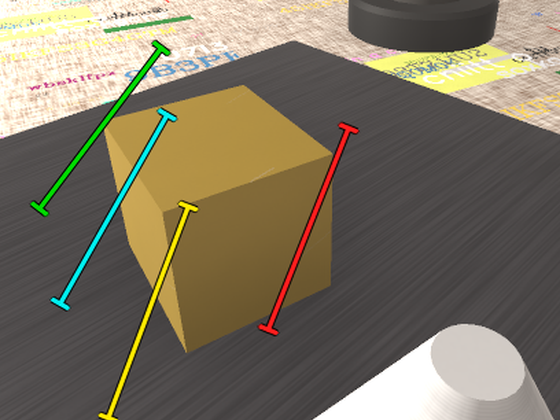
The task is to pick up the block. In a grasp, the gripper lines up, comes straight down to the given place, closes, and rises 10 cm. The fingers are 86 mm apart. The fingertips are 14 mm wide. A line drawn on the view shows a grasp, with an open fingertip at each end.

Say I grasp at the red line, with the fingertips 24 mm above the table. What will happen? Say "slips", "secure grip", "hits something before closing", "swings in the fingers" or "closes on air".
slips
